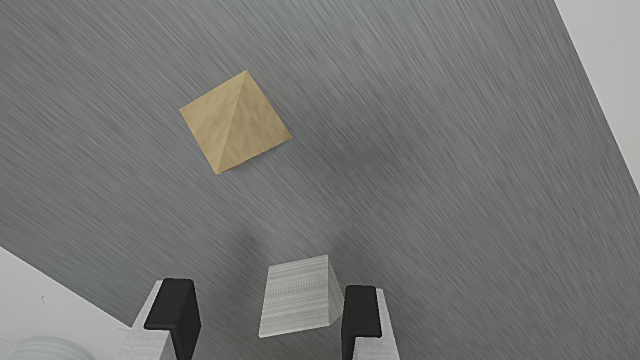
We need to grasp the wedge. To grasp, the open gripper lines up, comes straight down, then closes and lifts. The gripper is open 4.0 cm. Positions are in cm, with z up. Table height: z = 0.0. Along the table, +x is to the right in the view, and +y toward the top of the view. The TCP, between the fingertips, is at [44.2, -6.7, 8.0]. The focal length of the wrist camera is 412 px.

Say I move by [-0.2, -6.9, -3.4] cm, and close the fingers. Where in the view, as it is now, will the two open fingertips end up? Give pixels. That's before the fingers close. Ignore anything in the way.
[238, 348] and [329, 351]

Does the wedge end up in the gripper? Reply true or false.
false

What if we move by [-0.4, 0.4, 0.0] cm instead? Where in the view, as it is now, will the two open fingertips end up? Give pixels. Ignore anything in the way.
[180, 293] and [328, 298]

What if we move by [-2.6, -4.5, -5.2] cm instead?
[186, 277] and [277, 280]

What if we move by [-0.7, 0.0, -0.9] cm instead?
[182, 279] and [319, 284]

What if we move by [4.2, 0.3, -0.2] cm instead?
[351, 290] and [495, 295]

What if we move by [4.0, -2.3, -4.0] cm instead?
[337, 261] and [440, 264]

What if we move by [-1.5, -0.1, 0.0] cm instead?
[145, 306] and [289, 311]
